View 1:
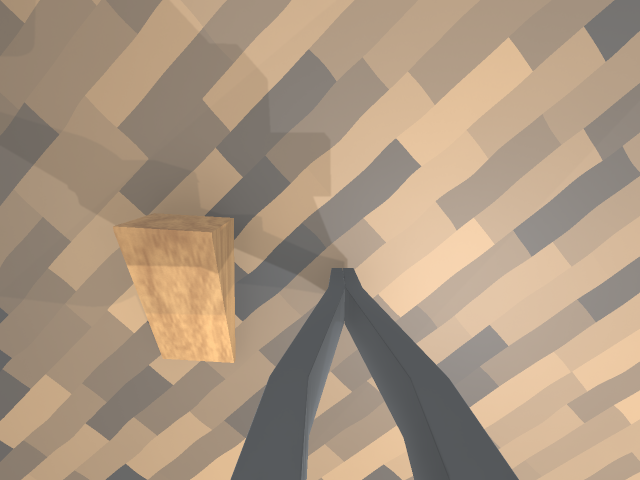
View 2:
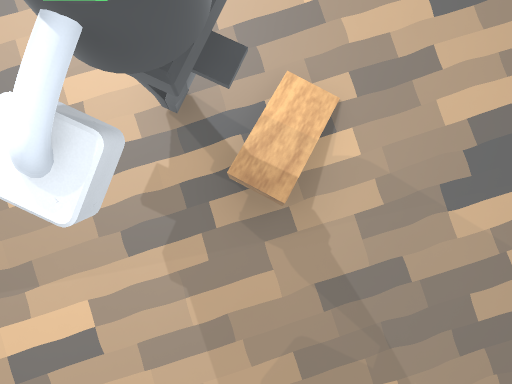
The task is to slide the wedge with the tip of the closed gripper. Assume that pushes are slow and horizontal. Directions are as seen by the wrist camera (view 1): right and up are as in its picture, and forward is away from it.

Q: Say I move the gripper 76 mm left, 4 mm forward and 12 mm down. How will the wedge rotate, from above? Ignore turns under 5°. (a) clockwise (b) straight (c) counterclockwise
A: a

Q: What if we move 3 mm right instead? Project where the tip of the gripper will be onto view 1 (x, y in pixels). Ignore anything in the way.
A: (348, 284)

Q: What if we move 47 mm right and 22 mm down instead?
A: (430, 325)

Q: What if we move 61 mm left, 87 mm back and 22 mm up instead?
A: (121, 247)

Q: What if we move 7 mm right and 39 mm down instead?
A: (354, 357)

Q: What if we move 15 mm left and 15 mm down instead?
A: (314, 312)
